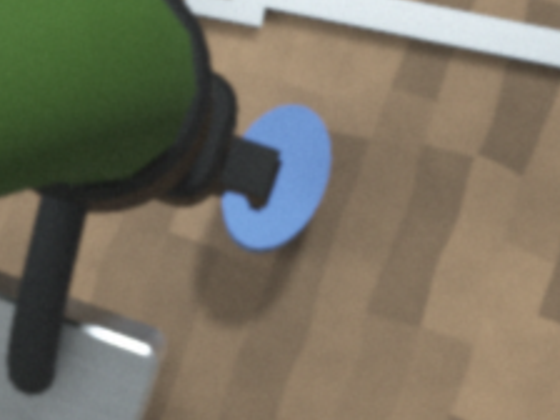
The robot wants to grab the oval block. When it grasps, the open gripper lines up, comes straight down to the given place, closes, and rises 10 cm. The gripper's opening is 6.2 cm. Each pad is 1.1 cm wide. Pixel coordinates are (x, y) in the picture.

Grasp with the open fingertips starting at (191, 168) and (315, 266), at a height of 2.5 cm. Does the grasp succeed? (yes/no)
yes
